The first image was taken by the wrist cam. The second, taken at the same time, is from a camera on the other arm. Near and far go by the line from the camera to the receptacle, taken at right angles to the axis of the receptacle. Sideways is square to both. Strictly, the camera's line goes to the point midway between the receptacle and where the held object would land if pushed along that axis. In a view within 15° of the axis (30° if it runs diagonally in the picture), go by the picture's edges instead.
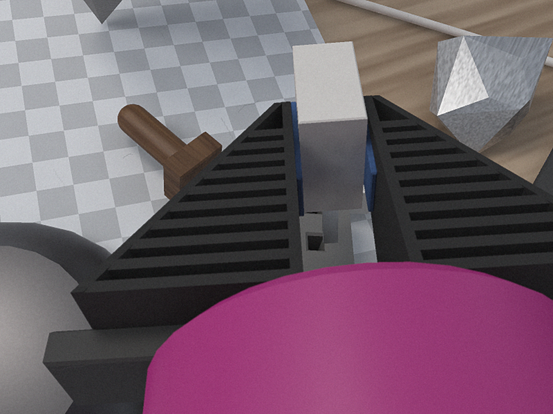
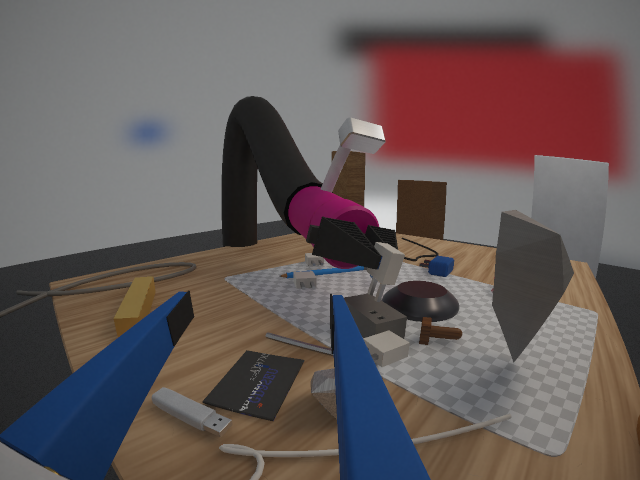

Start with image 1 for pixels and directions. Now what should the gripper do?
Tilt the held pin connector's upper end 14.0° right and 3.6° to the near side, pivoting on its tip. Shift the held pin connector 2.7 mm left and 6.0 mm to the far side. Then guide it straight in.
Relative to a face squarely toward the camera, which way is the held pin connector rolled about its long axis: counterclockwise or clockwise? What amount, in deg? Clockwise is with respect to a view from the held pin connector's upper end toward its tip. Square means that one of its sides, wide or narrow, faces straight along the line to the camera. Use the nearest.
4.8° counterclockwise
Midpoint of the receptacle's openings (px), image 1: (315, 223)
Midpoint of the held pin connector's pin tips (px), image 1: (327, 219)
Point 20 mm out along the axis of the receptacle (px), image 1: (330, 183)
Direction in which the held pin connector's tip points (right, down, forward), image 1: [0.07, 0.64, 0.76]
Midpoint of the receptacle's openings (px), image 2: (376, 314)
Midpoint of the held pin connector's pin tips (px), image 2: (373, 297)
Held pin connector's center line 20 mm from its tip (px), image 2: (380, 276)
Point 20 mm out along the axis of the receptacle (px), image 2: (378, 292)
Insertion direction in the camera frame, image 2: [-0.01, 0.98, 0.20]
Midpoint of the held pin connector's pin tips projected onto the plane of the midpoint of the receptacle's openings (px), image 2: (372, 311)
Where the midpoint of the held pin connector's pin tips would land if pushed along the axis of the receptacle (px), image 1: (317, 243)
